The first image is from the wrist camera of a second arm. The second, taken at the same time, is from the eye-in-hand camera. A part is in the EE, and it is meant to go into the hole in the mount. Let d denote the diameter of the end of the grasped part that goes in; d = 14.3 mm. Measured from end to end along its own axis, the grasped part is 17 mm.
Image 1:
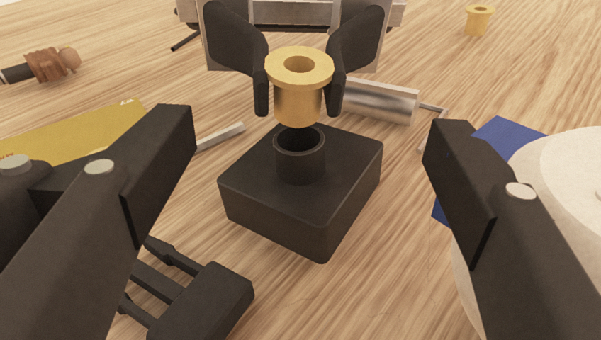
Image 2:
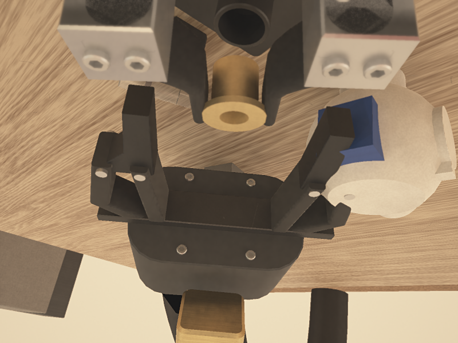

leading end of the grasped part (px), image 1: x=296, y=112
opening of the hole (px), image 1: x=298, y=138
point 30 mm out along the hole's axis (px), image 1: x=291, y=53
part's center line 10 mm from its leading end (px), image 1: x=298, y=84
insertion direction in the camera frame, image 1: [0.06, 0.75, 0.65]
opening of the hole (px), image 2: x=241, y=27
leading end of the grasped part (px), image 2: x=235, y=69
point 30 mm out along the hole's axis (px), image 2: x=228, y=106
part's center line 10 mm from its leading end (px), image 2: x=234, y=97
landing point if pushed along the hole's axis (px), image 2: x=241, y=37
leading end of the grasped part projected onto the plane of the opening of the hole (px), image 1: x=299, y=145

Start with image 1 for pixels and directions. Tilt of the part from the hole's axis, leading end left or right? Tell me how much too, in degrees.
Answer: 6° left

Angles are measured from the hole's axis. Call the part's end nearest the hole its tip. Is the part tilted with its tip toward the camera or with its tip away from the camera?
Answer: It's tilted 7° with its tip away from the camera.

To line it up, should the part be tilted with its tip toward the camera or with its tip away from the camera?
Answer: Tilt it 7° with its tip toward the camera.

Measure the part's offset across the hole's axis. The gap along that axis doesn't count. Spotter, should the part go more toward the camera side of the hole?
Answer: No

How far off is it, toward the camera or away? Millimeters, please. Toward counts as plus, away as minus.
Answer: +4.2 mm

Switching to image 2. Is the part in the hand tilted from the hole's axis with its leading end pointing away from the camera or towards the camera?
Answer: towards
